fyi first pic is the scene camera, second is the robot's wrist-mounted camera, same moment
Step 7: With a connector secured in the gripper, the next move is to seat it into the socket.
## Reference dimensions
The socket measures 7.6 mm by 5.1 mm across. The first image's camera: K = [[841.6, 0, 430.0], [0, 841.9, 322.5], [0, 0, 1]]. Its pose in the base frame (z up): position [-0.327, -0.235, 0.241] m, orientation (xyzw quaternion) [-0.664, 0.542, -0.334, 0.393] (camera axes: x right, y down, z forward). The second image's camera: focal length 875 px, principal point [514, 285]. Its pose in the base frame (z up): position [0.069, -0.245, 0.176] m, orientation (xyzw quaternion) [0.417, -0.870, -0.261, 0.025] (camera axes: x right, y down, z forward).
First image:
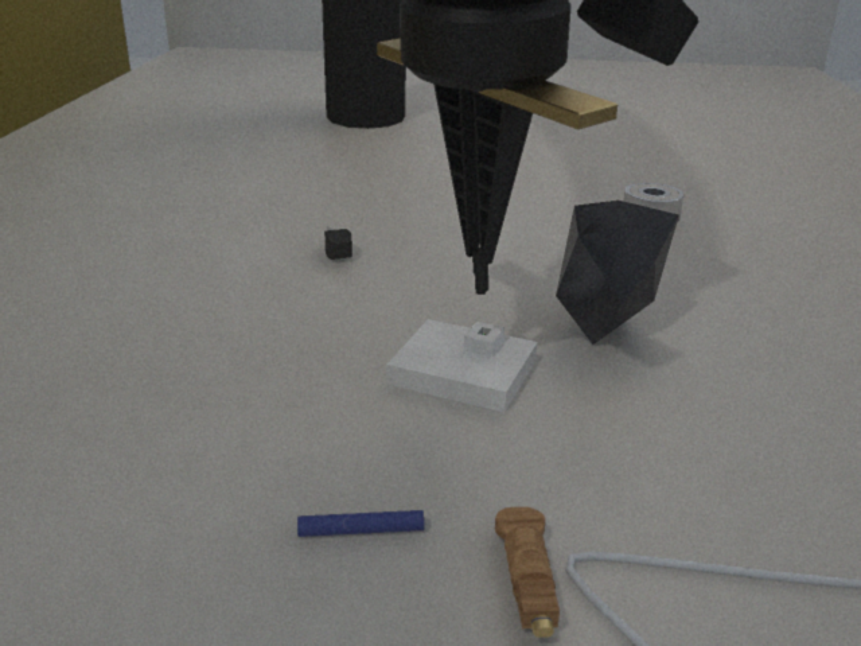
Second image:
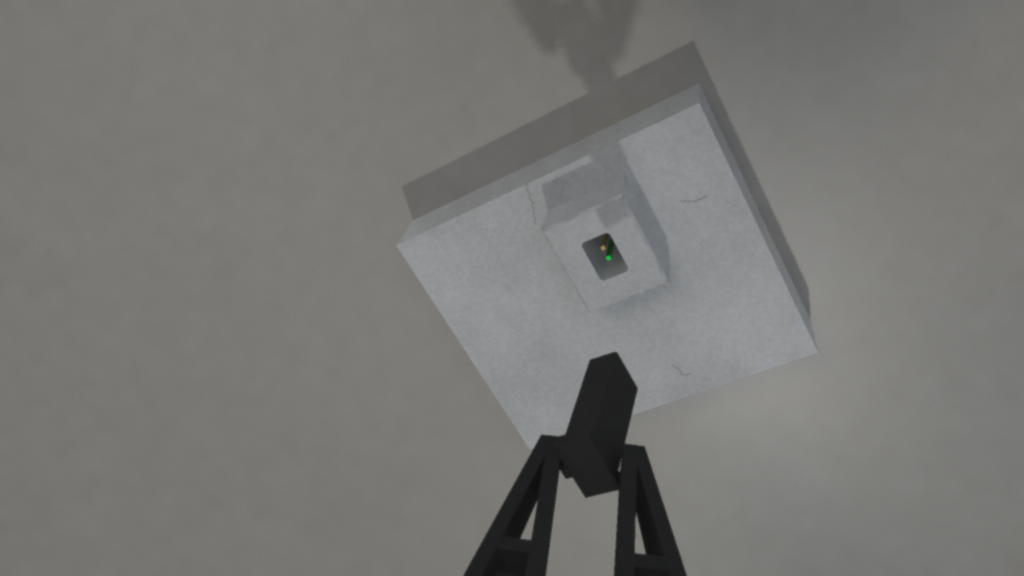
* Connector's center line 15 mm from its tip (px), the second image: [594, 443]
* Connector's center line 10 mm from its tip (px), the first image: [481, 271]
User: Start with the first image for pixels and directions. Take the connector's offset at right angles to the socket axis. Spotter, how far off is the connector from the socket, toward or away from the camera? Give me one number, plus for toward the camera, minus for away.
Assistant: +7 mm
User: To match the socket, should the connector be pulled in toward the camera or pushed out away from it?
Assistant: Pushed out
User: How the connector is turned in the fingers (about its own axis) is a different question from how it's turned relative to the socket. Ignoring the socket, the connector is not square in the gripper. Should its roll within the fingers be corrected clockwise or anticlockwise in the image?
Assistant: Clockwise
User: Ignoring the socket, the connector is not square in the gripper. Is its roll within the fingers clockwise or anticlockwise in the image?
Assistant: Anticlockwise
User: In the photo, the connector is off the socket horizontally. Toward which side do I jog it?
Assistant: The right side
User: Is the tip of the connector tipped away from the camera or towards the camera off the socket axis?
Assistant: Towards
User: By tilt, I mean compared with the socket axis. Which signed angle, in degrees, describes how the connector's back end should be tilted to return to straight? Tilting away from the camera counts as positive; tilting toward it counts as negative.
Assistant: -2°
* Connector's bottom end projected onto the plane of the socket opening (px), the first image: [480, 337]
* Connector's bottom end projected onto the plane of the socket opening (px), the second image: [625, 291]
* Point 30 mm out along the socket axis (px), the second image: [585, 358]
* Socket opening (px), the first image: [484, 331]
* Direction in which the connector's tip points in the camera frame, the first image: [0.07, 0.90, 0.43]
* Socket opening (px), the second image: [605, 257]
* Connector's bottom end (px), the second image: [613, 373]
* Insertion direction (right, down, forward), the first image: [-0.02, 0.88, 0.47]
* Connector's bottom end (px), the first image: [482, 291]
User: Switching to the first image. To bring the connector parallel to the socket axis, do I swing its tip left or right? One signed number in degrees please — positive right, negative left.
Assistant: -5
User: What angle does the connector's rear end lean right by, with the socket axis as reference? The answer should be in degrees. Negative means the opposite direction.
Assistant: -5
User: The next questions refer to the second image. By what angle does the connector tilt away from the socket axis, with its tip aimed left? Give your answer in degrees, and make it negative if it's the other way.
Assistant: -5
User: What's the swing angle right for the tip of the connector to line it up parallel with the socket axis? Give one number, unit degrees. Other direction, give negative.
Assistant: -5
